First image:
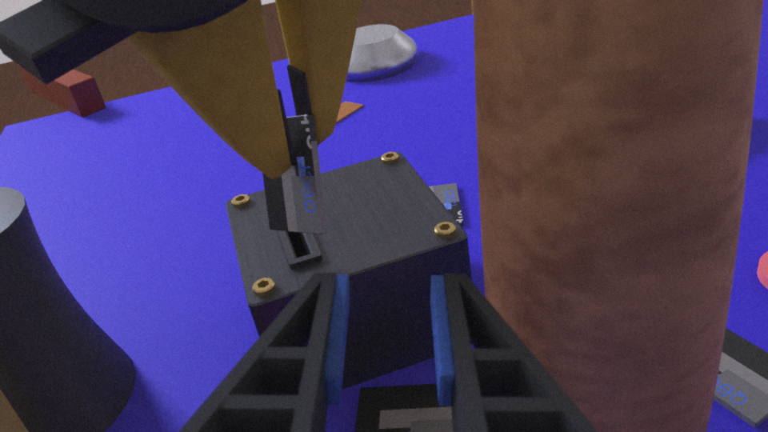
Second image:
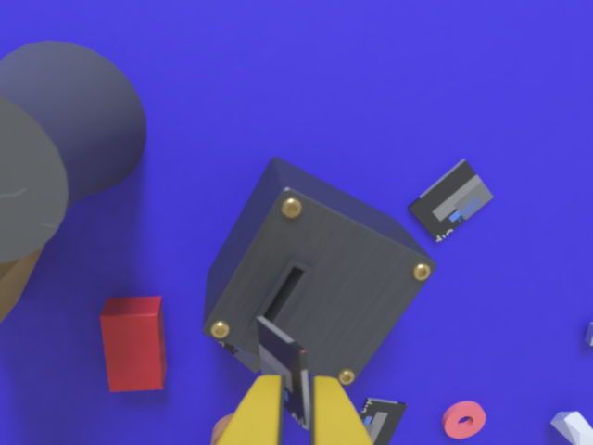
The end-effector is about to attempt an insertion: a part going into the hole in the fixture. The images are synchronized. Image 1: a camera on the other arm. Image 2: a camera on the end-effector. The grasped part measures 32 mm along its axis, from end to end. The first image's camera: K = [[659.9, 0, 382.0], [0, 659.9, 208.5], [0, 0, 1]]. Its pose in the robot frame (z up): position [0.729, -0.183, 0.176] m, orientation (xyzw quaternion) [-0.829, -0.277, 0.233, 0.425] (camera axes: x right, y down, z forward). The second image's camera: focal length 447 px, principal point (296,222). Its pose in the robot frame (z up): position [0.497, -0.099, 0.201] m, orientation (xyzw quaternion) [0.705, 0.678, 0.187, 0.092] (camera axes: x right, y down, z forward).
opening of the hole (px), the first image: (295,232)
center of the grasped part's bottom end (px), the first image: (297,231)
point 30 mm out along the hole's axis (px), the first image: (271,146)
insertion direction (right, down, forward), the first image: [0.15, 0.83, 0.53]
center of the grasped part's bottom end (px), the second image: (262,350)
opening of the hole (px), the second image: (281,299)
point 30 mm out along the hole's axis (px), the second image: (292,354)
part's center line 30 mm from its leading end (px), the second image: (302,387)
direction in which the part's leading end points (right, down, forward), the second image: [-0.45, -0.10, 0.89]
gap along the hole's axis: 10 mm
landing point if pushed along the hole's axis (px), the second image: (260,332)
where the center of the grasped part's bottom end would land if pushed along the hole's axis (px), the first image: (304,259)
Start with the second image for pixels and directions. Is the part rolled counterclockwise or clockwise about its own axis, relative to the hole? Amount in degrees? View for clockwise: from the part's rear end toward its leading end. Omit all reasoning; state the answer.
counterclockwise, 30.2 degrees
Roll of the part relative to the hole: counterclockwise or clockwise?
counterclockwise
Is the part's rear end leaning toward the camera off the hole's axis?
yes
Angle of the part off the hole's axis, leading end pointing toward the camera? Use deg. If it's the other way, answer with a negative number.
-13.1
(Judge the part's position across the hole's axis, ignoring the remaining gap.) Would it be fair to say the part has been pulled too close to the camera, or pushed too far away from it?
pushed
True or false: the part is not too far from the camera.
False
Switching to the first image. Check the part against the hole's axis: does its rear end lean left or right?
right
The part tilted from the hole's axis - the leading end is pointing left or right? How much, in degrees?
left, 7.9 degrees
